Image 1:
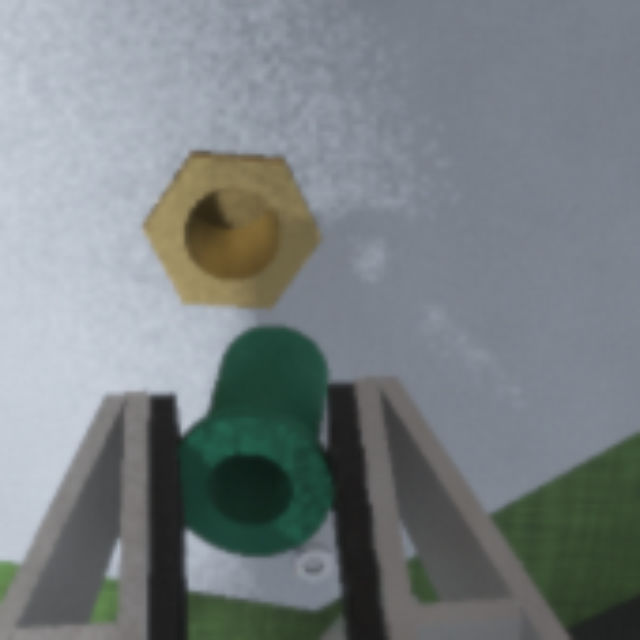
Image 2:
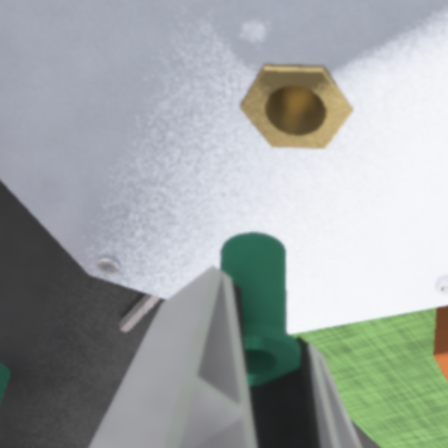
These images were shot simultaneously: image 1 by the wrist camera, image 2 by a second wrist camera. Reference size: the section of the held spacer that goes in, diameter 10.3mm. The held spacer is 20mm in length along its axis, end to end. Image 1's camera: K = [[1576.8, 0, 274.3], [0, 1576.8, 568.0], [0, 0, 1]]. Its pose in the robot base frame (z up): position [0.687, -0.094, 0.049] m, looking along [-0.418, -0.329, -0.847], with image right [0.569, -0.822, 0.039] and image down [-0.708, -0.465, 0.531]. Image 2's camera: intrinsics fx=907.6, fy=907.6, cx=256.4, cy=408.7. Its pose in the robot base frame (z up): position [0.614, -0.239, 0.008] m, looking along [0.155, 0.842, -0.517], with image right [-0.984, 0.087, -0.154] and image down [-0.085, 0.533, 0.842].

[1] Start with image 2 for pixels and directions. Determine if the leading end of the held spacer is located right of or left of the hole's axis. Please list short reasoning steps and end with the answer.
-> Tip at (253, 252), hole at (295, 111)
Gap along the axis ≈ 36.1 mm
Pushed straight in, it lands at (285, 97)
Its miss has a component of 12.4 px left
Scale that way ≈ 5.67 px/mm
Offset = 12.4 / 5.67 = 2.2 mm
=> Left
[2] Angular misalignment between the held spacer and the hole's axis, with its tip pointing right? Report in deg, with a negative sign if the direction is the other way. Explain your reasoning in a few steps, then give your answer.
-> Tip at (253, 252)
10 mm back along its center line: (252, 306)
If it were straight, that would be at (243, 303)
The difference has a component of 10.3 px right
At about 6.71 px/mm, that's 10.3 / 6.71 = 1.5 mm
Its back end leans asin(1.5 / 10) = 9° that way, so its tip points left
=> -9
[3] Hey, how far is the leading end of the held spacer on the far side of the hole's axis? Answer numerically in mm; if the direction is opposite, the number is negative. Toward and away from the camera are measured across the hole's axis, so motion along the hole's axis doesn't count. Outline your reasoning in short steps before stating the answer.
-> Image 2: tip at (253, 252), hole at (295, 111)
Image 1: tip at (274, 374), hole at (232, 234)
Let g be the gap along the axis, d the offset away from image 2's camera, and s the offset to the right in image 2
s ≈ -2.2 mm
In image 2 it looks 21.6 mm out along the axis: 0.65 g + 0.76 d + 0.01 s = 21.6
In image 1 it looks 12.9 mm out along the axis: 0.34 g - 0.71 d + 0.62 s = 12.9
Solving: g = 36.4 mm, d = -2.7 mm
=> -2.7
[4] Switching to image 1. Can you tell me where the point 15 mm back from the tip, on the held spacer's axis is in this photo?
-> (256, 460)
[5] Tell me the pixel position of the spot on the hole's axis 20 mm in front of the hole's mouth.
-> (235, 304)
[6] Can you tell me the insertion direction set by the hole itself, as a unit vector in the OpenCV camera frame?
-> [-0.04, -0.53, 0.85]
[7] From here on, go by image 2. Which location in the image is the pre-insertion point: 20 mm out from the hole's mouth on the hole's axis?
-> (279, 192)
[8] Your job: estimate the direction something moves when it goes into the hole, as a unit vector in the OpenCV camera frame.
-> [0.15, -0.84, 0.52]
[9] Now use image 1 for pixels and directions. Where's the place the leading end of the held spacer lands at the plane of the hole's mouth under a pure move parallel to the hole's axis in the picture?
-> (262, 237)
